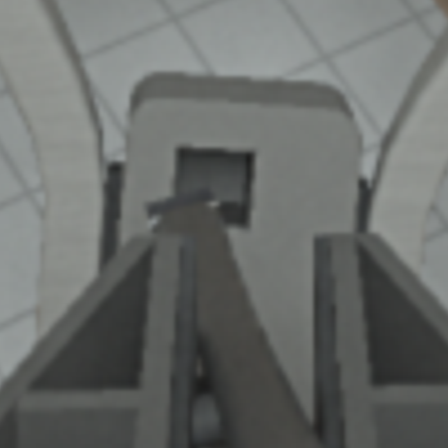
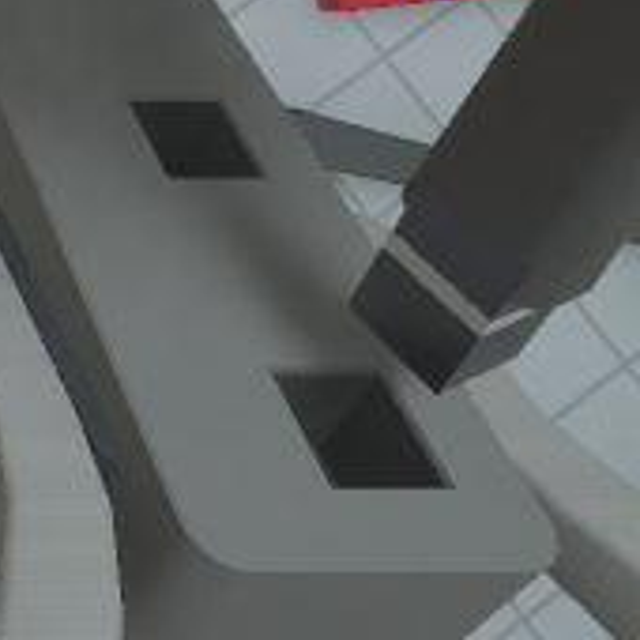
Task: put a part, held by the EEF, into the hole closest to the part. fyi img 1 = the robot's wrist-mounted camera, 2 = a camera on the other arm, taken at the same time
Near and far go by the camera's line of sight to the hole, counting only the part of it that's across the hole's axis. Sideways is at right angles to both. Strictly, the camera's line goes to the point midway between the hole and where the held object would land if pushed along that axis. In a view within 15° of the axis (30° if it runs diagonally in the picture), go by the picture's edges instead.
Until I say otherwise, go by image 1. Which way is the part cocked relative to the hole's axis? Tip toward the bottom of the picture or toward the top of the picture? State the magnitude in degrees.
0°
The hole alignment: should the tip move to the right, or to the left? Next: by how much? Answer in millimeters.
right, 2.8 mm
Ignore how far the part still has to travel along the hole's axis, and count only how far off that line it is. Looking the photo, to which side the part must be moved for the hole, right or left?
Right
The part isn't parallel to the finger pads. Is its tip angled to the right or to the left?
left
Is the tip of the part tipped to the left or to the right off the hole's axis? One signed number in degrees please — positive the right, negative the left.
-5
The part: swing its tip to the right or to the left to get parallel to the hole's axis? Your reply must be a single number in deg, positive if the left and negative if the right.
-5
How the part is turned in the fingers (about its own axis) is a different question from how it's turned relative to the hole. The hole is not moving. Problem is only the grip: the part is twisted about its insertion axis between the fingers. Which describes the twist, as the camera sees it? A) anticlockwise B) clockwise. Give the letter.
A
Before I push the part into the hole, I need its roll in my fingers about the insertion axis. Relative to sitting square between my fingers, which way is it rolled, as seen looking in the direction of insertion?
Counterclockwise
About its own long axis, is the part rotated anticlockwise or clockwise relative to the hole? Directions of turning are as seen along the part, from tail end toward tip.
anticlockwise
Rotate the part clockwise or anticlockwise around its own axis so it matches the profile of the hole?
clockwise
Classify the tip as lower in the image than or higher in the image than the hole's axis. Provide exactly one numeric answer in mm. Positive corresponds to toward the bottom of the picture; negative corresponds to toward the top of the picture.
2.0
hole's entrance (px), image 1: (213, 188)
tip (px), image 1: (184, 225)
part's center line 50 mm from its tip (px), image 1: (246, 386)
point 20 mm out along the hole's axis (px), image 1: (217, 236)
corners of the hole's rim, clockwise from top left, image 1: (179, 149), (252, 154), (247, 226), (173, 221)
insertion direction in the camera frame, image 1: [-0.09, -0.09, 0.99]
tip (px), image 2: (428, 333)
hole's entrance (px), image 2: (358, 426)
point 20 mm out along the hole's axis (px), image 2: (512, 244)
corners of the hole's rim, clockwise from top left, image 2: (275, 371), (381, 371), (448, 484), (334, 484)
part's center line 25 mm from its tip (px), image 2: (610, 68)
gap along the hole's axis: 7.1 mm
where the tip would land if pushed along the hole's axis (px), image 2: (379, 391)
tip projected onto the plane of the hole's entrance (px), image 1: (184, 209)
